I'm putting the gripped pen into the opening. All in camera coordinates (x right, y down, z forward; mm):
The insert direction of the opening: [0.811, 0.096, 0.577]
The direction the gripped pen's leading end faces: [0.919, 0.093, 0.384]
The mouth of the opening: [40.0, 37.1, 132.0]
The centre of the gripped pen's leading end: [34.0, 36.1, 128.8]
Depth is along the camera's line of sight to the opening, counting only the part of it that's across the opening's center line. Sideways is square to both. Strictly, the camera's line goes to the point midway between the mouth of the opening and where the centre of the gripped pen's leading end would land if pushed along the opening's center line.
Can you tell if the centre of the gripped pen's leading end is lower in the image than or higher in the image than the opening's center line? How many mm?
Higher, 0.6 mm
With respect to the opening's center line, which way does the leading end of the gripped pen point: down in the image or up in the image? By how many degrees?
Down, 4°
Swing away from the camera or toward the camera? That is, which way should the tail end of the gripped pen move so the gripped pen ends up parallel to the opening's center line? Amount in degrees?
Toward, 12°
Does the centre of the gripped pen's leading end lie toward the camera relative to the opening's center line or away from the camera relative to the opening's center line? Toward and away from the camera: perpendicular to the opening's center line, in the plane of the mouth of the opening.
Away
